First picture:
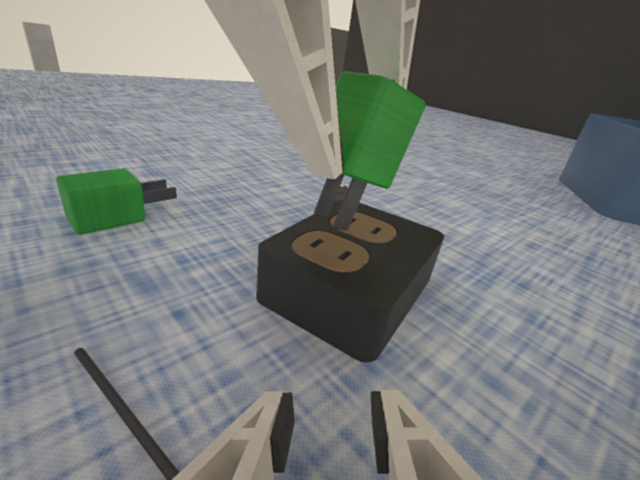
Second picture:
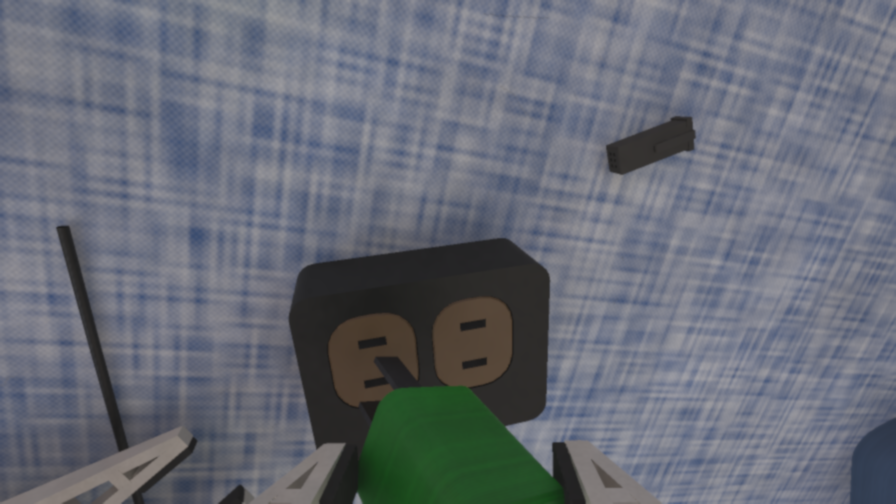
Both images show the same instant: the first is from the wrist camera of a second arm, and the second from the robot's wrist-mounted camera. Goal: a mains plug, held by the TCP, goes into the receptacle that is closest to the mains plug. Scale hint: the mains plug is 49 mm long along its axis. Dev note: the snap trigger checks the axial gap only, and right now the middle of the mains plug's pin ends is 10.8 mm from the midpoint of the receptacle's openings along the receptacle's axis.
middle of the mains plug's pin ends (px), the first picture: x=329, y=222
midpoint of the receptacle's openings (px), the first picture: x=330, y=249
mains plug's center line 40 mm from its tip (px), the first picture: x=373, y=114
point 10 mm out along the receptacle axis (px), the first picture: x=334, y=226
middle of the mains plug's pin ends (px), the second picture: x=377, y=380
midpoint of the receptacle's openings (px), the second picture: x=375, y=362
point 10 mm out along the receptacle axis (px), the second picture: x=378, y=385
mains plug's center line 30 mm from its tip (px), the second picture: x=440, y=472
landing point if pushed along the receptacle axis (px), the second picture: x=373, y=356
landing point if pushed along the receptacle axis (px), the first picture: x=325, y=247
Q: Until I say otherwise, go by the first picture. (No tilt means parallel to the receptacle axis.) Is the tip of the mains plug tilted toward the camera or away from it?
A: toward
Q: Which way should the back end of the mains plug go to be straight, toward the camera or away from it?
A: Toward the camera, by 13.8°.
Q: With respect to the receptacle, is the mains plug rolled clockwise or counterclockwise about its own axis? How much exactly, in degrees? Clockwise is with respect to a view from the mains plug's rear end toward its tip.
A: clockwise, 24.7 deg
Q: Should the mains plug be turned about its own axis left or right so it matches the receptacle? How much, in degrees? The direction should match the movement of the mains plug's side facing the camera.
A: right, 24.7 deg
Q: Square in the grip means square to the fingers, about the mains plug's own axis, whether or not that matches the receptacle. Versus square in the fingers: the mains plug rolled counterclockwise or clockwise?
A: clockwise
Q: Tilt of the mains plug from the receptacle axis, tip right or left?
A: left
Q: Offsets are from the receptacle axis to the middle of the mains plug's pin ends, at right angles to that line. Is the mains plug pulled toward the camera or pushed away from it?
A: pushed
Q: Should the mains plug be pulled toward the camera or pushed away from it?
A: pulled
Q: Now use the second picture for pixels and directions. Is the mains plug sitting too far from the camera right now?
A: No
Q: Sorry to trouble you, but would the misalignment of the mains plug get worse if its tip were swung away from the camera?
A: No
